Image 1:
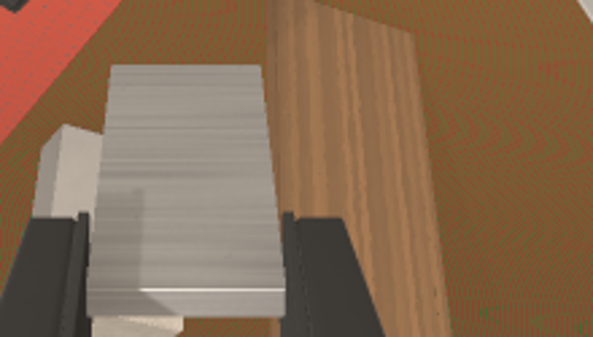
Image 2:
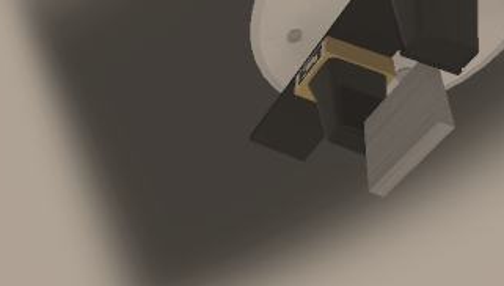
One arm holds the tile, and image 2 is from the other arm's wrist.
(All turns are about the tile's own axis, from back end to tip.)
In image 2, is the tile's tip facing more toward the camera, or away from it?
toward
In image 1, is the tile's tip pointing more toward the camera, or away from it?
away
